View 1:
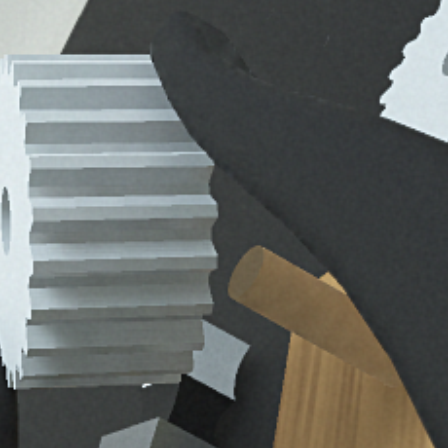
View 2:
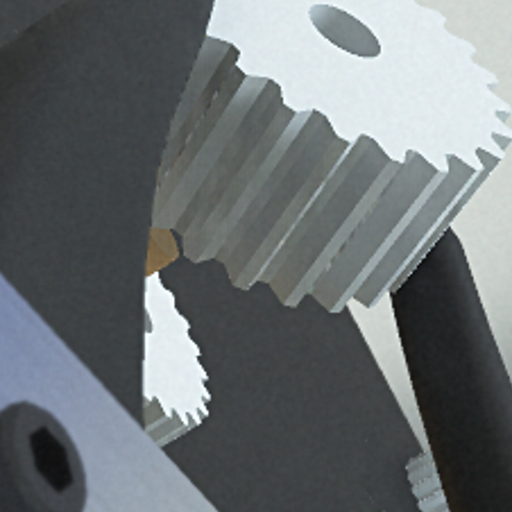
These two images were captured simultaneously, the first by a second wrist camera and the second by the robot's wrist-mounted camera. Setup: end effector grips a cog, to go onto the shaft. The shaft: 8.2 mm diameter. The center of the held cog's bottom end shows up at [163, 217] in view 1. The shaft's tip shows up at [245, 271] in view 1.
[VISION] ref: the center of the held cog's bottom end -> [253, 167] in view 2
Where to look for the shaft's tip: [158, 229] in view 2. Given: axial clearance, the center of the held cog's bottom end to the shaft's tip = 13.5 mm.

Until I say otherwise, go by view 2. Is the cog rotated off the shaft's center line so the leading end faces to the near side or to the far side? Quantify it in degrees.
far side, 23 degrees
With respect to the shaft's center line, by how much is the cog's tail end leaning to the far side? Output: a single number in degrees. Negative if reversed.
-23
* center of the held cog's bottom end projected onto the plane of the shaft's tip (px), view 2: [161, 227]
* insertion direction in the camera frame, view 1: [0.86, 0.48, 0.14]
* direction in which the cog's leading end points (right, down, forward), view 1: [0.99, -0.02, 0.13]
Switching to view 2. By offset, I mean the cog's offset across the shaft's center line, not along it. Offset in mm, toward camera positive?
-1.3 mm
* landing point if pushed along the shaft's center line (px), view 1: [246, 265]
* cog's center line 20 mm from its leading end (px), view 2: [338, 40]
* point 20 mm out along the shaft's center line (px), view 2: [297, 139]
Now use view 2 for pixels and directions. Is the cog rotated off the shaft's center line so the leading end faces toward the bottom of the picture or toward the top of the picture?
down
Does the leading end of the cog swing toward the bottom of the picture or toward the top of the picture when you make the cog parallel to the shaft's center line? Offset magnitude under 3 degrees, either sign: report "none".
up
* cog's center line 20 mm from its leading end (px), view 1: [16, 221]
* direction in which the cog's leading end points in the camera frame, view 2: [-0.46, 0.75, 0.48]
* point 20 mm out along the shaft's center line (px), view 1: [120, 201]
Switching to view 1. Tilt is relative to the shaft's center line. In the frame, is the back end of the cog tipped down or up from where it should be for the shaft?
down
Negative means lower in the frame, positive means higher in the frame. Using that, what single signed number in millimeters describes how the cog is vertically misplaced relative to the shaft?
+0.9 mm
